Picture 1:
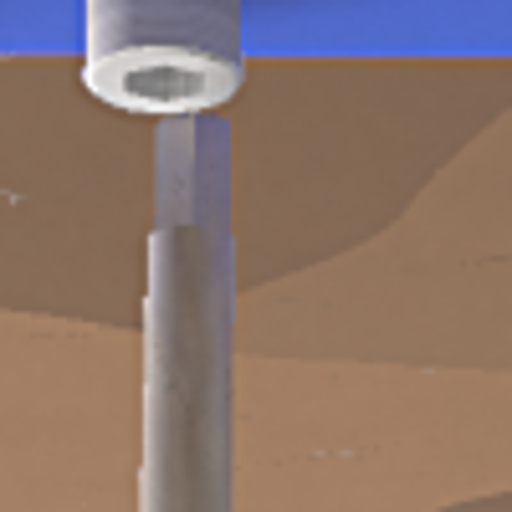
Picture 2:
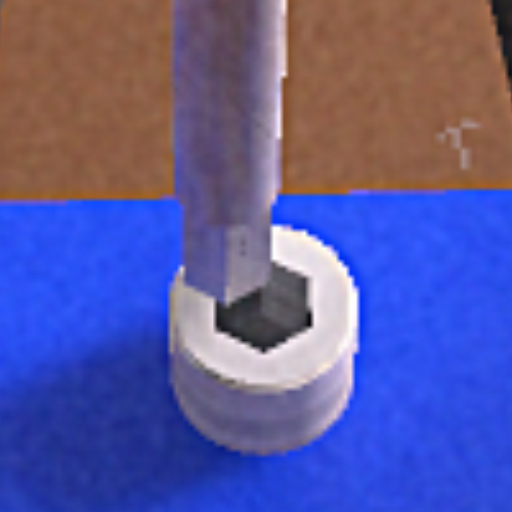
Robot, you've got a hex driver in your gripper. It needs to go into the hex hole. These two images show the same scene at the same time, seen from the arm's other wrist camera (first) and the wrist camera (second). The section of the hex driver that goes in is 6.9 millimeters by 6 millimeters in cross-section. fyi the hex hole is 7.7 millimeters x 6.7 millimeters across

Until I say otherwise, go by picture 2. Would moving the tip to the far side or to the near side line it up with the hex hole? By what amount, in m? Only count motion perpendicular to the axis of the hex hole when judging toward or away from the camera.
Near side, 0.001 m

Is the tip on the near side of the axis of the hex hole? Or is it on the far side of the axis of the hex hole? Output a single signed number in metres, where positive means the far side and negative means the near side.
0.001

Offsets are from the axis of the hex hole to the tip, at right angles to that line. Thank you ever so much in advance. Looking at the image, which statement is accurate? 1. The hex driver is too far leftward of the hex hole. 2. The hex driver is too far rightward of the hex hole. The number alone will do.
1

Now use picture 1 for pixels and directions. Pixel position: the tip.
(193, 124)

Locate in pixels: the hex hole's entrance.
(163, 83)

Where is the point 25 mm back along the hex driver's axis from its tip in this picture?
(188, 428)

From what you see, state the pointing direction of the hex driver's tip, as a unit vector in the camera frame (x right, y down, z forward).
[0.02, -0.87, 0.49]

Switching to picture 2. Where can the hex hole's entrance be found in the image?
(262, 303)

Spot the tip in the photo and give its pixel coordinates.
(224, 263)

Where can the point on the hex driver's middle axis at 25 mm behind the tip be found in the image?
(227, 47)

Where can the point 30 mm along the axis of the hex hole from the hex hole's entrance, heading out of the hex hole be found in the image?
(262, 45)

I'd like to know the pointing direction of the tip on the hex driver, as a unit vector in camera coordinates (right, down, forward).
[0.00, 0.69, 0.73]

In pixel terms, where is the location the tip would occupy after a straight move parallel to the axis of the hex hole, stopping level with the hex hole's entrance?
(225, 286)

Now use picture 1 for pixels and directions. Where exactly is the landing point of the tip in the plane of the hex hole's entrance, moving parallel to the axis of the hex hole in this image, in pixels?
(193, 90)

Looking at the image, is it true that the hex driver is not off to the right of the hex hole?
No

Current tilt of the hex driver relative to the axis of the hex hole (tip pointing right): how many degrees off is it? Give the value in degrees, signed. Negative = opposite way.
1
